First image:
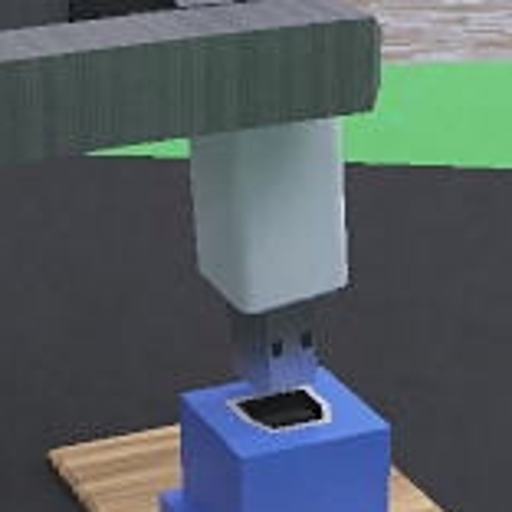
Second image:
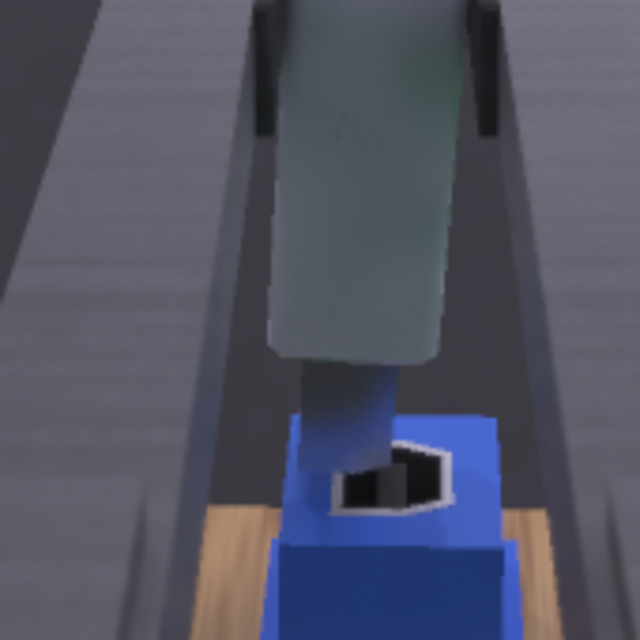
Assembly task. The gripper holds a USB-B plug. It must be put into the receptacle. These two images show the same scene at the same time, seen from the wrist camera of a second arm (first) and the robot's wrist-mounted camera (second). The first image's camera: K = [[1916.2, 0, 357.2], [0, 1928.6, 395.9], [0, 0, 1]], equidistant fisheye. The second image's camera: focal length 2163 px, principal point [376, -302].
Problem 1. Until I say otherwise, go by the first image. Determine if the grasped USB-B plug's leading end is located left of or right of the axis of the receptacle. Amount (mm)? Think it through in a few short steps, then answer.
Bottom at [279, 375], receptacle at [283, 410]
Gap along the axis ≈ 2.3 mm
Pushed straight in, it lands at [279, 394]
Its miss has a component of 4.2 px left
Scale that way ≈ 9.05 px/mm
Offset = 4.2 / 9.05 = 0.5 mm
Final answer: Left, 0.5 mm
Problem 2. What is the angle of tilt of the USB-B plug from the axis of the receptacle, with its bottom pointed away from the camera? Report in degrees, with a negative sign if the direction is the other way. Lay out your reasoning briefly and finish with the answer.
If it were straight, the USB-B plug would be seen about 65° from end-on
It's seen about 59° from end-on
Its top leans 65 - 59 = 6° closer to the camera, so its bottom points farther from the camera
Final answer: 6
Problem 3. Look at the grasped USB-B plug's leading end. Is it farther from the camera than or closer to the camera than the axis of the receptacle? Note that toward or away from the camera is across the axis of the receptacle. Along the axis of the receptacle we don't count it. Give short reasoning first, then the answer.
The first image: bottom at [279, 375], receptacle at [283, 410]
The second image: bottom at [344, 441], receptacle at [392, 477]
Let g be the gap along the axis, d the offset away from the first image's camera, and s the offset to the right in the first image
s ≈ -0.5 mm
In the first image it looks 3.8 mm out along the axis: 0.9 g + 0.44 d = 3.8
In the second image it looks -3.8 mm across the axis (right is positive): -0.9 d + 0.43 s = -3.8
Solving: g = 2.3 mm, d = 4.0 mm
Final answer: Farther
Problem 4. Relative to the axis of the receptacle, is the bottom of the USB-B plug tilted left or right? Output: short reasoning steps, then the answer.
Bottom at [279, 375]
20 mm back along its center line: [268, 212]
If it were straight, that would be at [281, 204]
The difference has a component of 12.5 px left
At about 9.41 px/mm, that's 12.5 / 9.41 = 1.3 mm
Its top leans asin(1.3 / 20) = 4° that way, so its bottom points right
Final answer: Right
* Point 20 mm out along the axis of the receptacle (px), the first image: [285, 238]
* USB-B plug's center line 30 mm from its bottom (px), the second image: [367, 110]
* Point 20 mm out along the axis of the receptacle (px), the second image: [393, 246]
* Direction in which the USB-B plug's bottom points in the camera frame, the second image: [-0.06, 0.94, 0.33]
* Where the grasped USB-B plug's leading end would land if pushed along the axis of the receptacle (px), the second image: [344, 467]
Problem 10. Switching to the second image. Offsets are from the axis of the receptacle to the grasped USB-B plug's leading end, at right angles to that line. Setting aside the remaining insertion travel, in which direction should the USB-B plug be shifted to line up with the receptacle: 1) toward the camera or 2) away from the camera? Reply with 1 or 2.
1
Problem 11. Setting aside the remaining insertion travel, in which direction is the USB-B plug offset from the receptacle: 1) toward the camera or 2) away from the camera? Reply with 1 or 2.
2
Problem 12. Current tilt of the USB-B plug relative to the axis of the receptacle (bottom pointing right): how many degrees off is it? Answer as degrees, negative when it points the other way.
-4
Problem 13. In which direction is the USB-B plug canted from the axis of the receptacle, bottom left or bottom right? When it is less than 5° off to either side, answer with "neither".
neither
